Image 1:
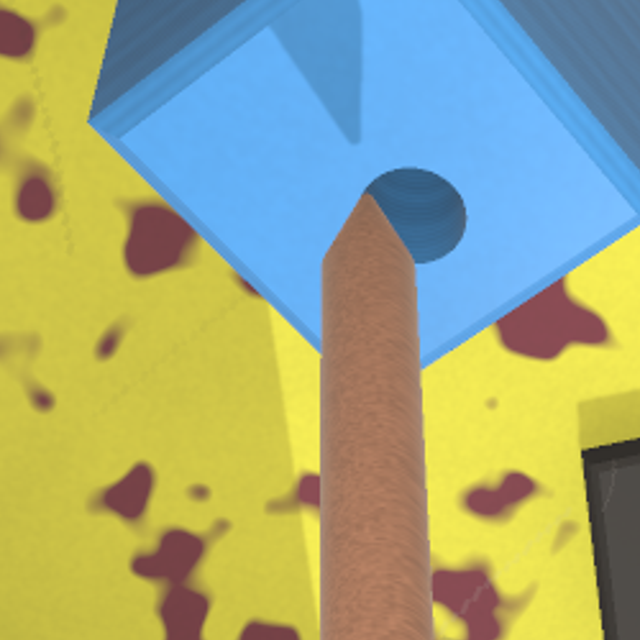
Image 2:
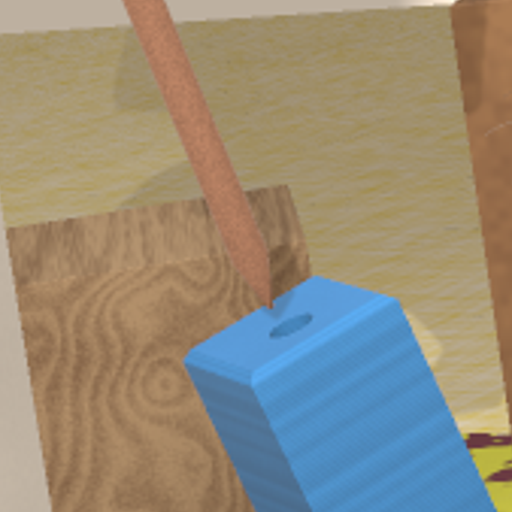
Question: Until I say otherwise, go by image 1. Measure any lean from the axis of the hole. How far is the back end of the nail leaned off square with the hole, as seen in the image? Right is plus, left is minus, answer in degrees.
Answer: 3°

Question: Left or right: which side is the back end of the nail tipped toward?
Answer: Right

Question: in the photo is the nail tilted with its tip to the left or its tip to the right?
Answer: left

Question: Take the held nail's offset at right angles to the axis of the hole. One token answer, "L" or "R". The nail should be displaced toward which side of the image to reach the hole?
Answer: R

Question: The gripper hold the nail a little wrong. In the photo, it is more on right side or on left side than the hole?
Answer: Left side

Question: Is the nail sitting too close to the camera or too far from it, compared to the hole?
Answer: Too close

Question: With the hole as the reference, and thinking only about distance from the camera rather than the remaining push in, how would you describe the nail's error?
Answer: Closer to the camera than the target

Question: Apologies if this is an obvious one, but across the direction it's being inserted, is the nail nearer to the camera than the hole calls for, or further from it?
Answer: nearer
